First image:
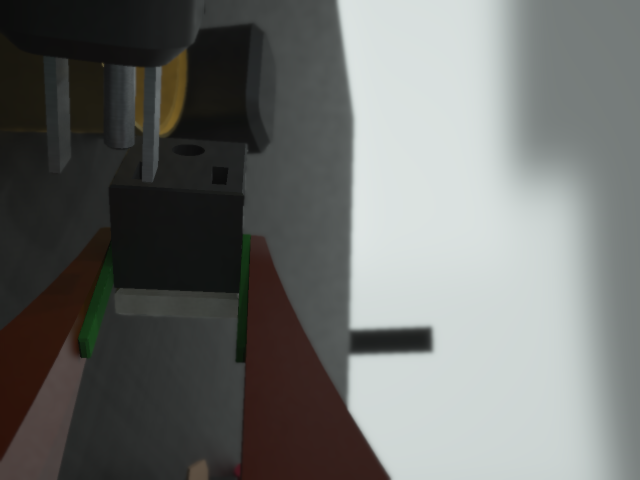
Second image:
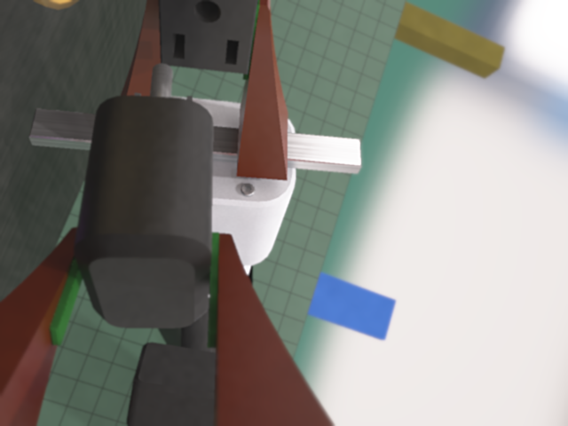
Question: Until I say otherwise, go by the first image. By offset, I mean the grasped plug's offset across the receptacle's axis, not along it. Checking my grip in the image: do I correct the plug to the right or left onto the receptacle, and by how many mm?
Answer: Right, 11.6 mm
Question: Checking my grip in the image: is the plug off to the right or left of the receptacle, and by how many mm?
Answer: Left, 11.6 mm
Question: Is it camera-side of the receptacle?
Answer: Yes.
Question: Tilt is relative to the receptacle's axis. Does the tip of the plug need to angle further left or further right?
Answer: Further right
